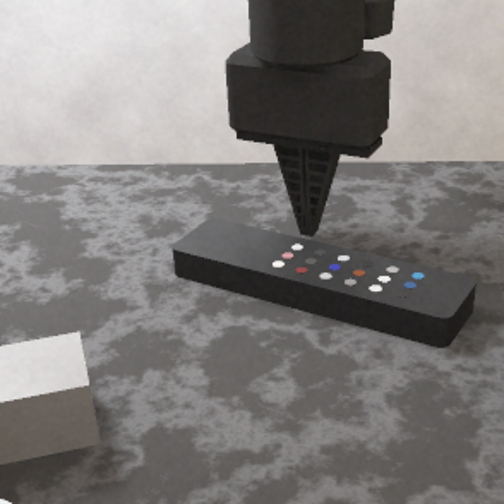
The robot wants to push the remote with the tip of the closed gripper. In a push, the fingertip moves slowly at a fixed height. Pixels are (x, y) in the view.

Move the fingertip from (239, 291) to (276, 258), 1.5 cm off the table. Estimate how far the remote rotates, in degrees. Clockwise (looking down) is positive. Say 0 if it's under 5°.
17
